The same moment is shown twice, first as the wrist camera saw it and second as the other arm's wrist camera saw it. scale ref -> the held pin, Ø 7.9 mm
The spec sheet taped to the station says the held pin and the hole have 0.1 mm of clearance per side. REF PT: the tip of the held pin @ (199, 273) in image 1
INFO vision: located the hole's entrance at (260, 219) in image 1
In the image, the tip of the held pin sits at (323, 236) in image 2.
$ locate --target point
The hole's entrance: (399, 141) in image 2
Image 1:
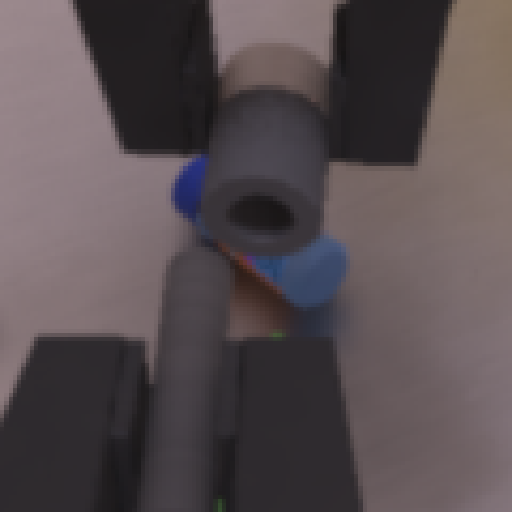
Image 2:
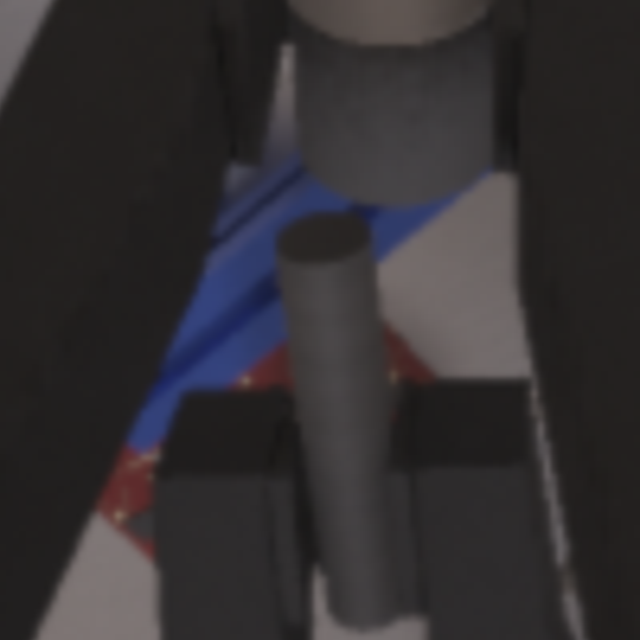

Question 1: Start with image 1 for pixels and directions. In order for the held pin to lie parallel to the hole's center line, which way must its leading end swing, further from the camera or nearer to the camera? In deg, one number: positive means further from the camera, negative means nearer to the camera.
-11
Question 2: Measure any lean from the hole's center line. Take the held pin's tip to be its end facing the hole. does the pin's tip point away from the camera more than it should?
yes
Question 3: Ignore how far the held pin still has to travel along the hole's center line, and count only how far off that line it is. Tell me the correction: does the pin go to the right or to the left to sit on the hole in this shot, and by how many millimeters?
To the right, 6.3 millimeters
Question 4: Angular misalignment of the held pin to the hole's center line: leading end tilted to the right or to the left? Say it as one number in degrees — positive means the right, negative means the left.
-3
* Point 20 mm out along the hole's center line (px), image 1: (244, 351)
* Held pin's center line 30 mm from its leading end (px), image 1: (180, 467)
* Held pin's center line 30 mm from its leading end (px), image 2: (360, 524)
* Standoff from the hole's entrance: 9.7 mm
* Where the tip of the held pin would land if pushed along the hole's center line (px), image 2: (316, 145)
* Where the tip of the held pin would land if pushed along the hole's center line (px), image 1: (209, 212)
